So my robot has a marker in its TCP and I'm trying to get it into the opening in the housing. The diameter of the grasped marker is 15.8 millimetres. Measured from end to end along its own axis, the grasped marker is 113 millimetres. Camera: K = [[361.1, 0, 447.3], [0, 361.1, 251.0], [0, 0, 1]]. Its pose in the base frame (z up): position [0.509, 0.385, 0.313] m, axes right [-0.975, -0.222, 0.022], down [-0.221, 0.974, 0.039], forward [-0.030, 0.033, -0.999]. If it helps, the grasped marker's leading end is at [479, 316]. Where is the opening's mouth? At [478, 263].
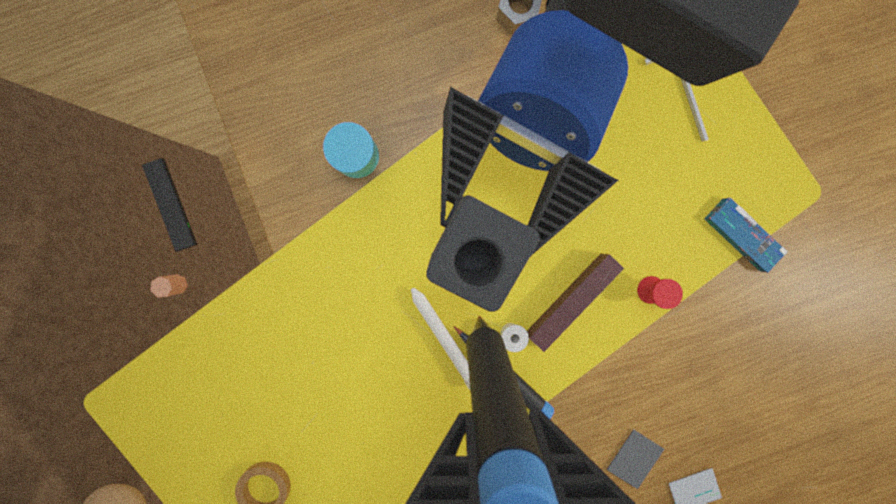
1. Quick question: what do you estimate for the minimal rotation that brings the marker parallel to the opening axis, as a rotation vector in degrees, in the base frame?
[0, 0, 0]
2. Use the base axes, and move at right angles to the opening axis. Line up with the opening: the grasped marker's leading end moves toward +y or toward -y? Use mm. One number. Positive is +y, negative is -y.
-26.0
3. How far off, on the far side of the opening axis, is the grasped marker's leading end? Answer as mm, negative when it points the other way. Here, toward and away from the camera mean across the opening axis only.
26.5
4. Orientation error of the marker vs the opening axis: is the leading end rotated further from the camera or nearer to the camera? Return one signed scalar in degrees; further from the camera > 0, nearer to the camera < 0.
0
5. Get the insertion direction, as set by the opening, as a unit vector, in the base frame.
[0.00, -0.15, -0.99]
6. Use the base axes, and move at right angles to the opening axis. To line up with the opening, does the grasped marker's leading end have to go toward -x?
no
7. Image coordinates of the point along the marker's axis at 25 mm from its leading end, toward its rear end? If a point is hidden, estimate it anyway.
[483, 337]
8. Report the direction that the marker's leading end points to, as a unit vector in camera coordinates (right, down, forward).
[0.01, -0.18, 0.98]
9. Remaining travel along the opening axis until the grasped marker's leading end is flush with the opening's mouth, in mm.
Unclear from nearly end-on: about 0 to 15 mm. A look from the side would settle it.
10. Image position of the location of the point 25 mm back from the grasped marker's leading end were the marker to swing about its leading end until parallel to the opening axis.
[483, 337]
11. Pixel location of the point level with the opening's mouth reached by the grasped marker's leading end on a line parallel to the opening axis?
[479, 316]
